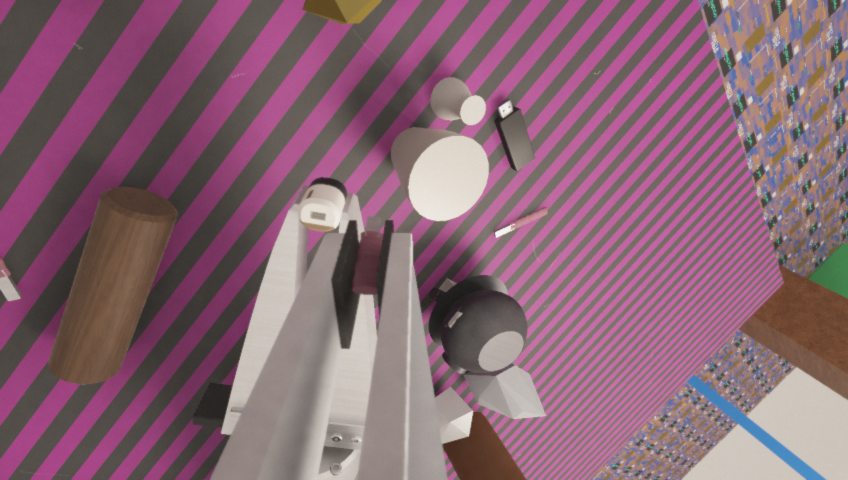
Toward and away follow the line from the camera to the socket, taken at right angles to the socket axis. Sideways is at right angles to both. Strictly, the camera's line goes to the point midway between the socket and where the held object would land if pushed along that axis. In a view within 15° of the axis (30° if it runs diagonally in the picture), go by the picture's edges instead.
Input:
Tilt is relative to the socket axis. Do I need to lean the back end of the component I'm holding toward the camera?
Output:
No.
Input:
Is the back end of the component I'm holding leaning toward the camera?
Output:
Yes.
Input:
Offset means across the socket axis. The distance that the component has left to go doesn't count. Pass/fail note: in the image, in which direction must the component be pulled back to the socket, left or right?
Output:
Left
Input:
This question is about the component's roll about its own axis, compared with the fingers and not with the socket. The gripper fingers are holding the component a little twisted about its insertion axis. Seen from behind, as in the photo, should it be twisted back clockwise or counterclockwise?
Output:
Counterclockwise
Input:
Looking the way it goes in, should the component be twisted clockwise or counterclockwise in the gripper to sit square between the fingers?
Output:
It should be twisted counterclockwise in the gripper.
